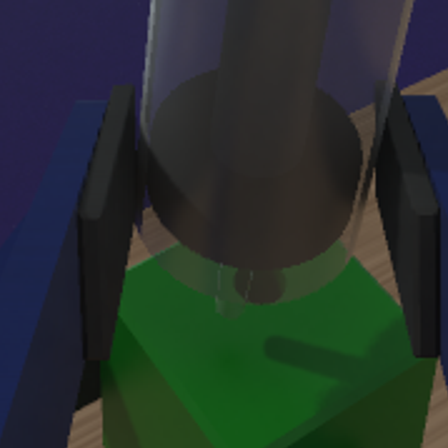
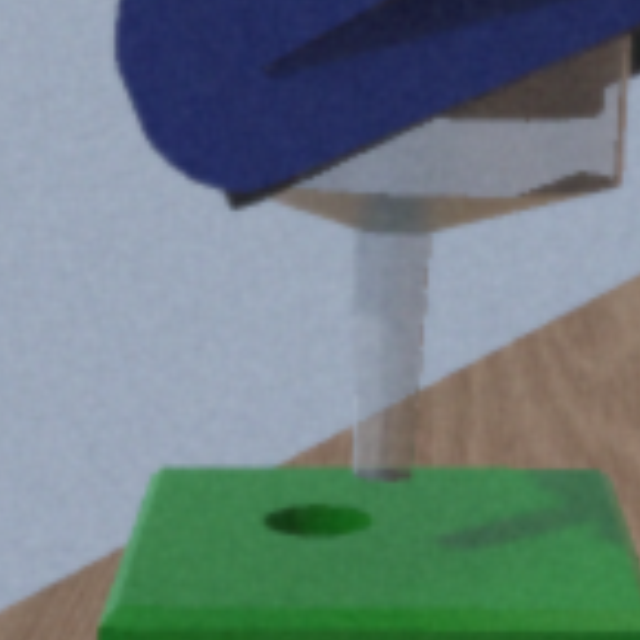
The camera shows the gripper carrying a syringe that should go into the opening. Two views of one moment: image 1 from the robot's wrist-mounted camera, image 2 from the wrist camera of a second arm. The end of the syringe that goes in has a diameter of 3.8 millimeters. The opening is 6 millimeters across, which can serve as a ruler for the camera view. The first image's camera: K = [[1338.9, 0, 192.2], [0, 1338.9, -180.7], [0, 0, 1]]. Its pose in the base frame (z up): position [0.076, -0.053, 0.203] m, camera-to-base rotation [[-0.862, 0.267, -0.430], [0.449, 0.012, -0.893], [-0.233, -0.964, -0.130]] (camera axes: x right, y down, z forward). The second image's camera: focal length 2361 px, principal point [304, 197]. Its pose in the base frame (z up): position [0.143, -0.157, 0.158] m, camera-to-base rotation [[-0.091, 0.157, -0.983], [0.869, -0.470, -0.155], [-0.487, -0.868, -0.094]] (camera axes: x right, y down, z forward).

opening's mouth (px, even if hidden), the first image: [260, 282]
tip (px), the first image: [230, 306]
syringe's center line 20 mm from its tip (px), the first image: [250, 179]
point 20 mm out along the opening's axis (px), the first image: [268, 159]
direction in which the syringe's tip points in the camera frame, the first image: [-0.09, 0.83, 0.55]
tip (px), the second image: [383, 474]
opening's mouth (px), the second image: [318, 520]
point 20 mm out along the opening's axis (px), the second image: [316, 162]
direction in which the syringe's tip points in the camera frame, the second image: [-0.04, 0.99, 0.10]
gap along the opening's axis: 4.6 mm
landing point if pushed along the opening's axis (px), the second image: [382, 559]
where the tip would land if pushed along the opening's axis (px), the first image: [228, 333]
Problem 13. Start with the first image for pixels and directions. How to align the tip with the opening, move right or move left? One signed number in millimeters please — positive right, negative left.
3.1
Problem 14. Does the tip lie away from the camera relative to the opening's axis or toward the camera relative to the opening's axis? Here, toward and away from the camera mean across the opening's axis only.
toward
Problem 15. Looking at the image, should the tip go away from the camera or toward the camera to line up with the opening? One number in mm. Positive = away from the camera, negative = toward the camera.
7.0
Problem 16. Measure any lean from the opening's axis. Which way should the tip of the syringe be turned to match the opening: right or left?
Right
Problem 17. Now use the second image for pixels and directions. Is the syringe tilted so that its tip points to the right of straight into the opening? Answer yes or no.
no
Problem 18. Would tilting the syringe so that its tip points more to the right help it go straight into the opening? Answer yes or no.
yes
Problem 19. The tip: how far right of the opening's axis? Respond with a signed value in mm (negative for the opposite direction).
3.5
